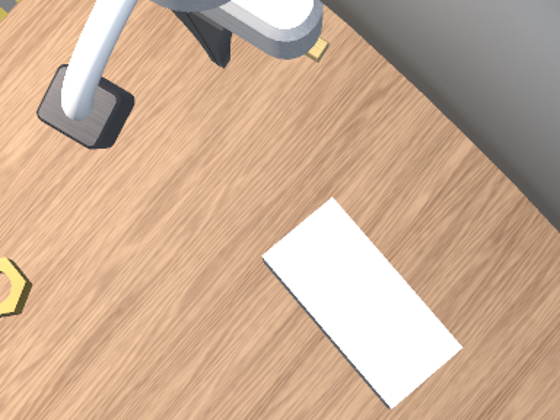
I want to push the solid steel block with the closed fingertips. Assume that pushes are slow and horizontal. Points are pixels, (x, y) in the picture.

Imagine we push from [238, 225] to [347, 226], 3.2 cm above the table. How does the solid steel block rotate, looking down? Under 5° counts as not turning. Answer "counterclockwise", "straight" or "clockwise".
clockwise
